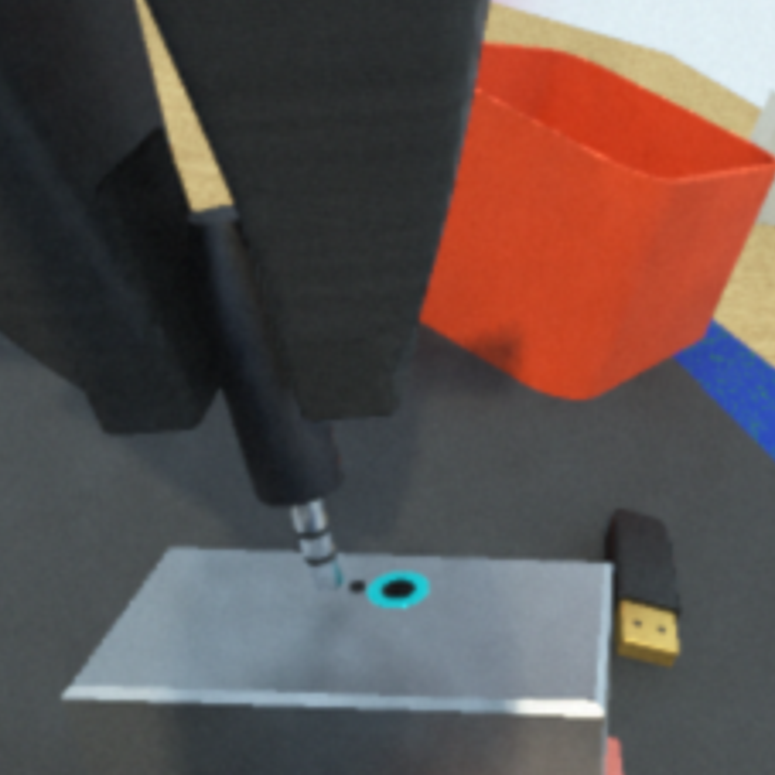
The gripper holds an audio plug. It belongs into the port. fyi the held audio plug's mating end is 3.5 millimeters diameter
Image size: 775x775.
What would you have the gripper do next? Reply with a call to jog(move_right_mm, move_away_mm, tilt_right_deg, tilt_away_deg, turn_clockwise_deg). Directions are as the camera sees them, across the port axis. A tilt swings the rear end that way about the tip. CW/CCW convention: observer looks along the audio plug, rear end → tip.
jog(7.7, -0.1, 5, -1, 0)
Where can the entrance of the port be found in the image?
(398, 589)
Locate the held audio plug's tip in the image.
(329, 586)
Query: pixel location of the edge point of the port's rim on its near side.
(400, 599)
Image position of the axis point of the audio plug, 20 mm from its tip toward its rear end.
(286, 435)
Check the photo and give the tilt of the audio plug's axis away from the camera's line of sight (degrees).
56
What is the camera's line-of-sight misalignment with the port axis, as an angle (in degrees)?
53
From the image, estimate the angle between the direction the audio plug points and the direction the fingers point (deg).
6
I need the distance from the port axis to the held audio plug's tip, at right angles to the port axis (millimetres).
7.7
